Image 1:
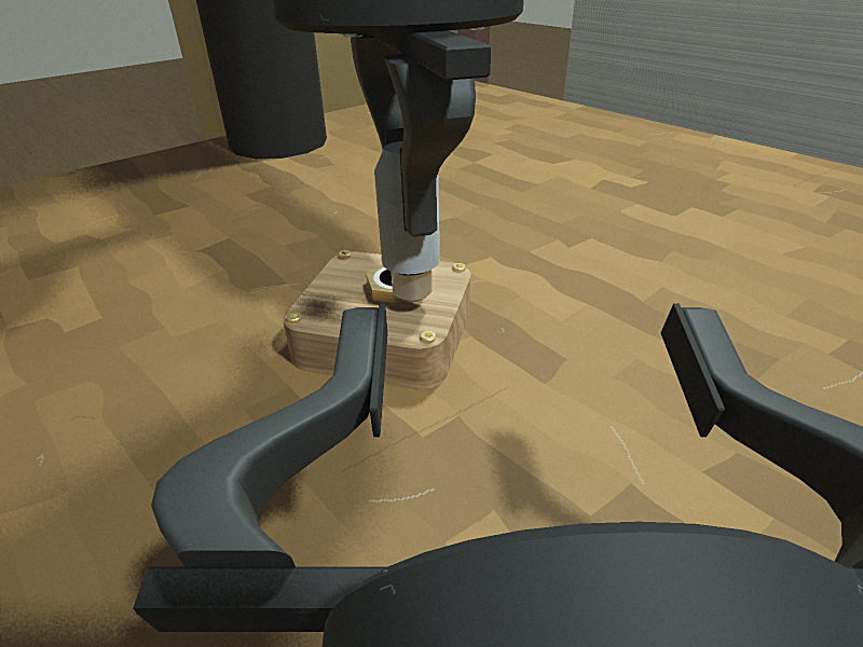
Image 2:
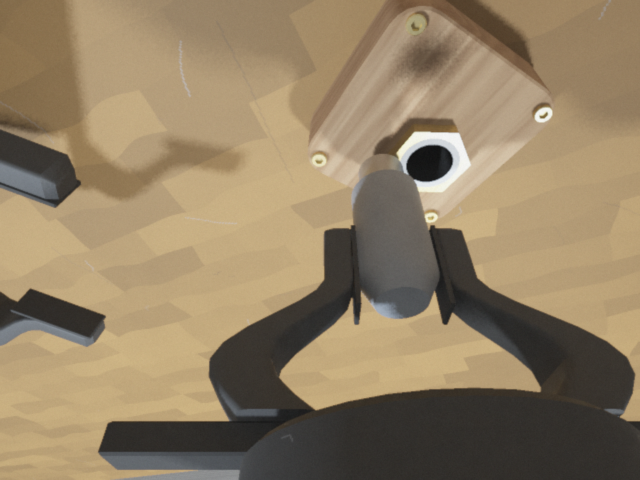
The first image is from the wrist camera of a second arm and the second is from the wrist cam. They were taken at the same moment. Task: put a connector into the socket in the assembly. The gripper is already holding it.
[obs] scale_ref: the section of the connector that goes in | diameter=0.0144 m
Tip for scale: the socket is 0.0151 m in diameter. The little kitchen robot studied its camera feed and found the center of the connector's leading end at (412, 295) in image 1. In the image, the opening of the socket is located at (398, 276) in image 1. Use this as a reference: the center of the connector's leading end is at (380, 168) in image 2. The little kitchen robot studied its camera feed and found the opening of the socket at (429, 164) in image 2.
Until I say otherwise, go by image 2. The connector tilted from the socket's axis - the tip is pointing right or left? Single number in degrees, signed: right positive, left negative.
-2
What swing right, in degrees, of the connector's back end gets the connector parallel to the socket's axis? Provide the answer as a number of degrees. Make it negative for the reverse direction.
-2
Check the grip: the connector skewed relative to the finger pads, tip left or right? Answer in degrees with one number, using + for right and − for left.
0
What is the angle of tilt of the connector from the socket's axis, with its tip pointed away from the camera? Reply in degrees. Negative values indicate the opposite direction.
-1
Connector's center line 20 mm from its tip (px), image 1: (410, 244)
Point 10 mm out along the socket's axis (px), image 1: (397, 253)
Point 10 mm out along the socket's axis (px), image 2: (433, 183)
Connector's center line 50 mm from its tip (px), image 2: (400, 292)
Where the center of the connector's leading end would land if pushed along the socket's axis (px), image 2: (379, 167)
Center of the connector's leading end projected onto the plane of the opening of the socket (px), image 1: (412, 296)
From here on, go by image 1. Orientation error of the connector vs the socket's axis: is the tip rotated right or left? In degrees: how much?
0°
